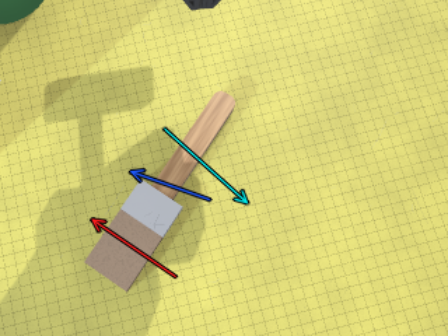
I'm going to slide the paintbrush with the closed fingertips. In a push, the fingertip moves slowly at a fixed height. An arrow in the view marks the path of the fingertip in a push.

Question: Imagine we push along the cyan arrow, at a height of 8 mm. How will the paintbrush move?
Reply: It slides, and turns clockwise by about 45° (seen from above).
